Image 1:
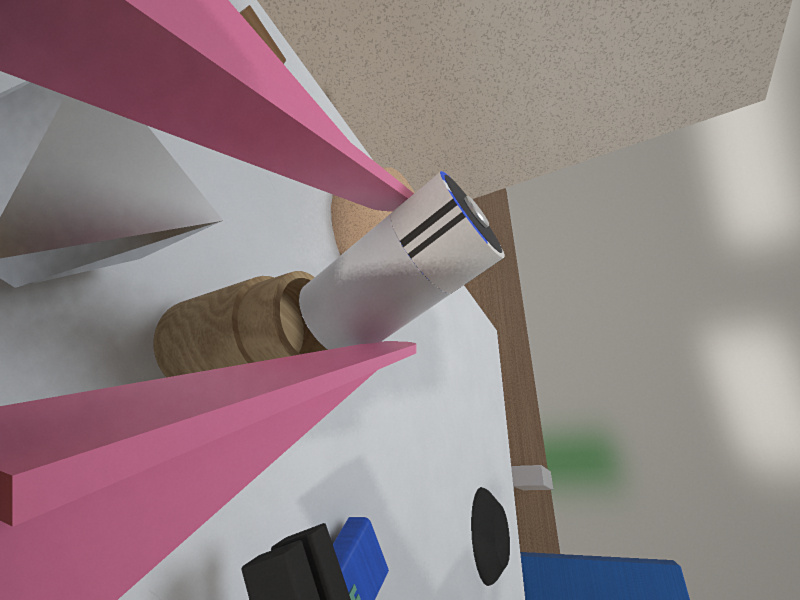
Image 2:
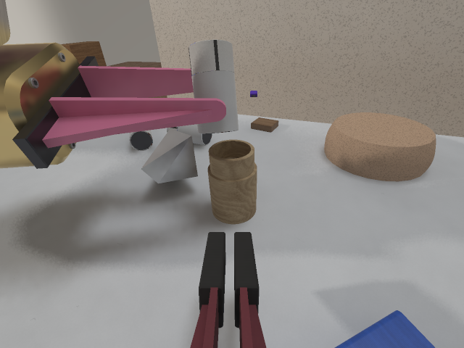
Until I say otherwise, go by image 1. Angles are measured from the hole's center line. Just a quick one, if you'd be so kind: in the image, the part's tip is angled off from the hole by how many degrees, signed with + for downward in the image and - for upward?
+20°

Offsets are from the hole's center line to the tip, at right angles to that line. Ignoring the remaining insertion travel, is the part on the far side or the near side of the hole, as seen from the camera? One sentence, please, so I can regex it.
It is on the near side.

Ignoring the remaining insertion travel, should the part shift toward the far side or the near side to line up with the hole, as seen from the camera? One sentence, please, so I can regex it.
It should shift toward the far side.

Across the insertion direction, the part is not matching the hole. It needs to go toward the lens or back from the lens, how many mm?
Back from the lens, 8.3 mm.

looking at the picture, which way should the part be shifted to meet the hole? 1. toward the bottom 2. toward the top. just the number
2
